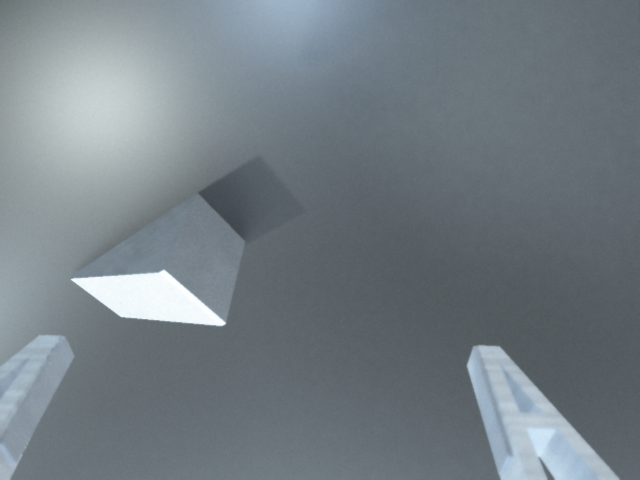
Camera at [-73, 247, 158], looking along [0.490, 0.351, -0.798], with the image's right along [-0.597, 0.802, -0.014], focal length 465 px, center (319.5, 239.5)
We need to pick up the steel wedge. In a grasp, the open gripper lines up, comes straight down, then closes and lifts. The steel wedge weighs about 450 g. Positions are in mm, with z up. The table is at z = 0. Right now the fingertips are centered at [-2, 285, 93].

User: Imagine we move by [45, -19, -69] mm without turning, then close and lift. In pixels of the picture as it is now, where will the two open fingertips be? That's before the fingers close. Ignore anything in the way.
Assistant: [61, 240] and [296, 246]

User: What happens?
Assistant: It slips out as the fingers close.

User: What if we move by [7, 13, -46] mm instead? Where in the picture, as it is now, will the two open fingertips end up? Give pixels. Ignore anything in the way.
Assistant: [170, 258] and [445, 265]

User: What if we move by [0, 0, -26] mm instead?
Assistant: [114, 268] and [445, 276]

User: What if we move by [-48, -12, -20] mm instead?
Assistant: [141, 105] and [591, 116]

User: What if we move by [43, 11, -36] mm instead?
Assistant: [107, 341] and [367, 347]
